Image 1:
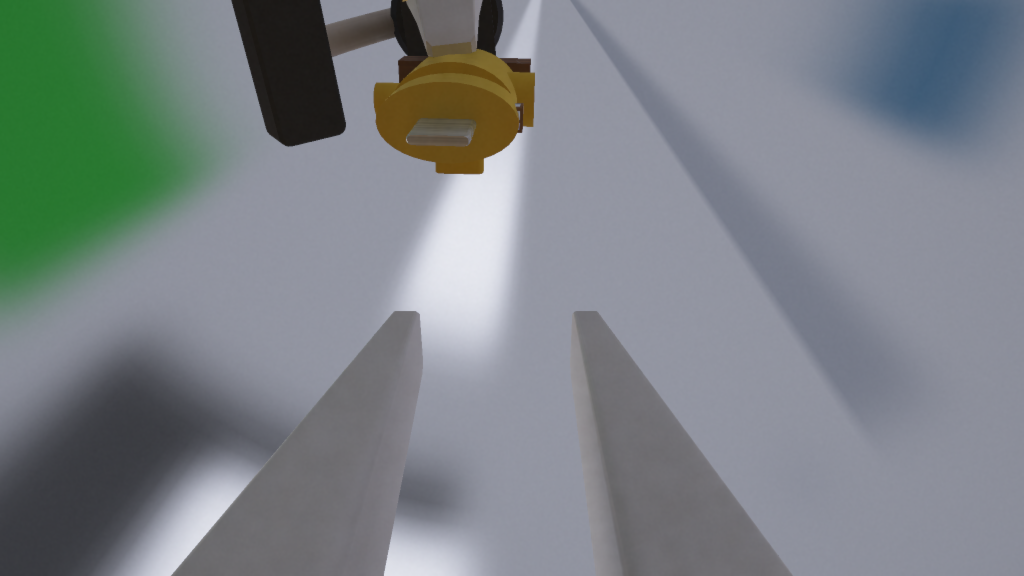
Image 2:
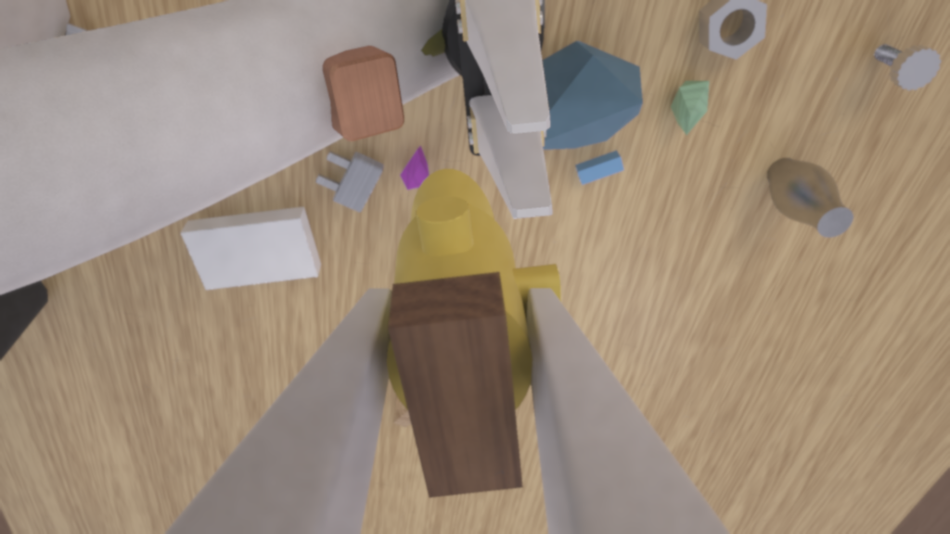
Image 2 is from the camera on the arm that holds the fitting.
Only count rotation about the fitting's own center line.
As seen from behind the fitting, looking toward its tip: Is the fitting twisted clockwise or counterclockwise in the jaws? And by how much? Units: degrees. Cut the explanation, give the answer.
6.0 degrees counterclockwise
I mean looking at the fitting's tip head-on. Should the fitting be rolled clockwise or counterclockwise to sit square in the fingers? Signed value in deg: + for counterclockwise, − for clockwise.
6.0
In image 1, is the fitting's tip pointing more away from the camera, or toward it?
toward
